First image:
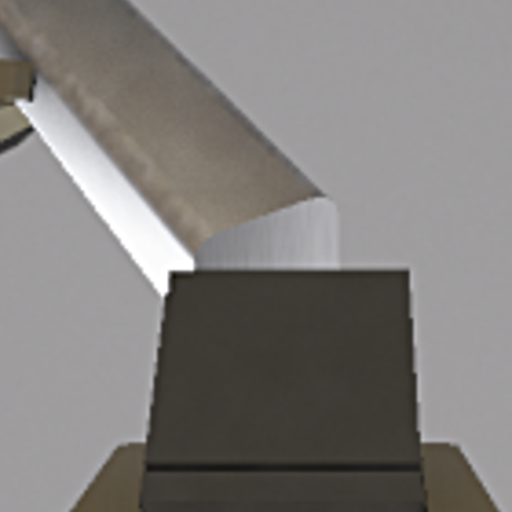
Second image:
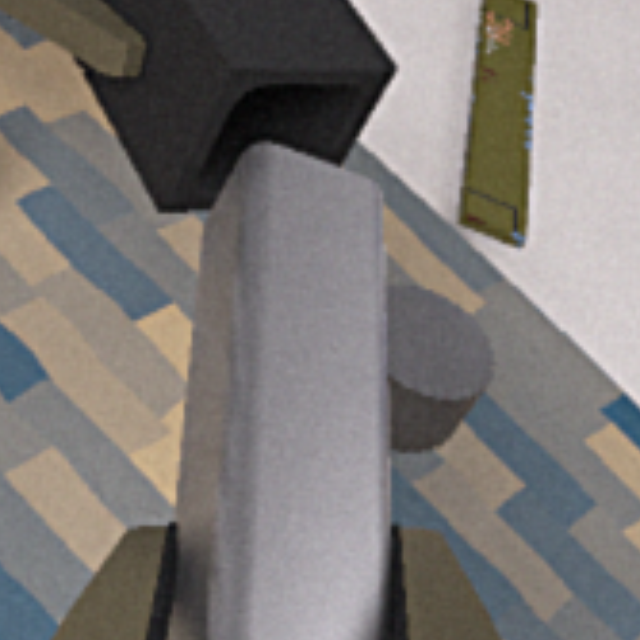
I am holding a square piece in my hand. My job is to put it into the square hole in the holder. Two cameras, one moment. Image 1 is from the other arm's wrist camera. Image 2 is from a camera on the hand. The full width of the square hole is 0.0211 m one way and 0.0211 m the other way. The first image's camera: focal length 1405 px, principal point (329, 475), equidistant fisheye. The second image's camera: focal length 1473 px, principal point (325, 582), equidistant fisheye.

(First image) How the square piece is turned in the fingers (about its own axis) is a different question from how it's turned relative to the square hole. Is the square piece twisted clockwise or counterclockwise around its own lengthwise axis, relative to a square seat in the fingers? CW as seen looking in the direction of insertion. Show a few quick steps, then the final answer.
Across its tip, its midline runs from (198, 306) to (338, 253)
Square in the fingers, that would run from (201, 277) to (333, 280)
So it's rolled about 25° clockwise
So: clockwise

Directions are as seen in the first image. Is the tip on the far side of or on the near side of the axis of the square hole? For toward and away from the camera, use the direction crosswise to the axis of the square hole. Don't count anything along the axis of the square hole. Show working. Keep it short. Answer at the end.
The first image: tip at (269, 279), square hole at (290, 355)
The second image: tip at (291, 214), square hole at (279, 141)
Let g be the gap along the axis, d the offset away from the first image's camera, and s the offset to the right in the first image
s ≈ -3.1 mm
In the first image it looks 10.0 mm out along the axis: 0.67 g - 0.74 d - 0.01 s = 10.0
In the second image it looks -3.9 mm across the axis (right is positive): 0.66 d + 0.75 s = -3.9
Solving: g = 12.2 mm, d = -2.4 mm
So: near side

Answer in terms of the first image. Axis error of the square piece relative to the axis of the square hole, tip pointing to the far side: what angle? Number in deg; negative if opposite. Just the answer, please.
-3

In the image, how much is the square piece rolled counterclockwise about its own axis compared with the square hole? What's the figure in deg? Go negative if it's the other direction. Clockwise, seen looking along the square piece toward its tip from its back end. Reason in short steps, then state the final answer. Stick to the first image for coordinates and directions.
Across its tip, its midline runs from (198, 306) to (338, 253)
Matched to the square hole, that would run from (198, 304) to (338, 254)
So it's rolled about 2° clockwise
So: -2

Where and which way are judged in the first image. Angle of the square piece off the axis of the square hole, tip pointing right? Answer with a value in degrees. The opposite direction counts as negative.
29

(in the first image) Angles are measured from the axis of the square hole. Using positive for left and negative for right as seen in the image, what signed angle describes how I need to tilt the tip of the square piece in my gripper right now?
29°
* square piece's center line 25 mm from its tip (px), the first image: (188, 186)
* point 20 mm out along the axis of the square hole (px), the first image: (293, 256)
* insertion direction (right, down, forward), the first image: [0.00, 0.73, -0.68]
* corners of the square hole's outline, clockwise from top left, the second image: (244, 87), (368, 88), (310, 190), (191, 196)
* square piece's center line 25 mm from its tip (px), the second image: (286, 338)
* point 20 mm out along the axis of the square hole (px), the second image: (341, 241)
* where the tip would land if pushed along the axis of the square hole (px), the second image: (255, 155)
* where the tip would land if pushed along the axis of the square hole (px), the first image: (266, 340)

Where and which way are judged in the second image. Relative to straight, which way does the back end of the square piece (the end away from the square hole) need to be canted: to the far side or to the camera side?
Far side

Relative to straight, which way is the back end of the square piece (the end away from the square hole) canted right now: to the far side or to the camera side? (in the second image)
Camera side
